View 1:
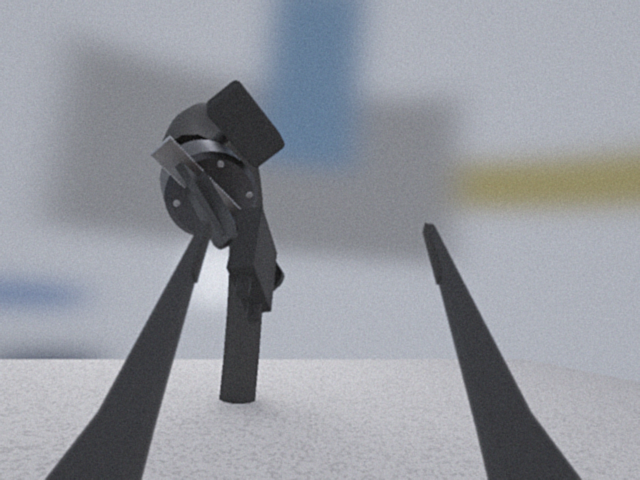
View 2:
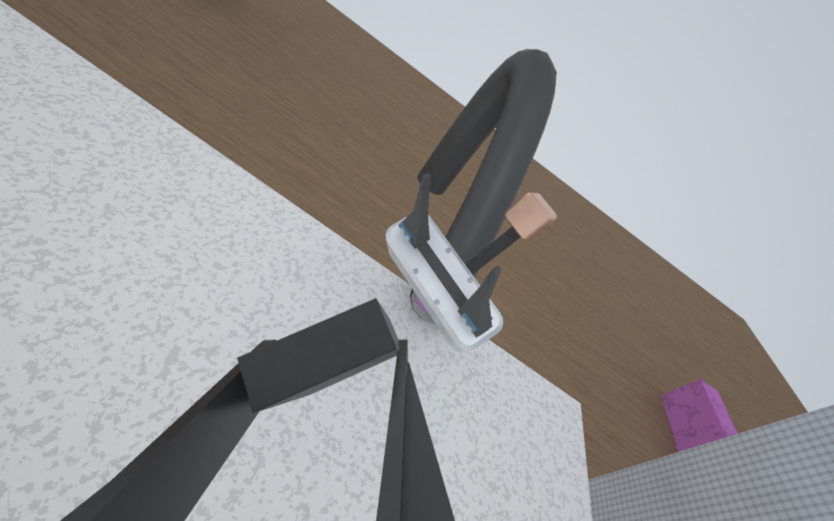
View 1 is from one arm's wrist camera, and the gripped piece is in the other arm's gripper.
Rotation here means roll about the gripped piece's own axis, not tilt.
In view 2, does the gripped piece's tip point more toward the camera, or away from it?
Away

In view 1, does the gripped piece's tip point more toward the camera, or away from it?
Toward

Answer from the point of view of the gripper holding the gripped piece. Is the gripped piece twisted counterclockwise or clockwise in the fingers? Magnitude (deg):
24° counterclockwise
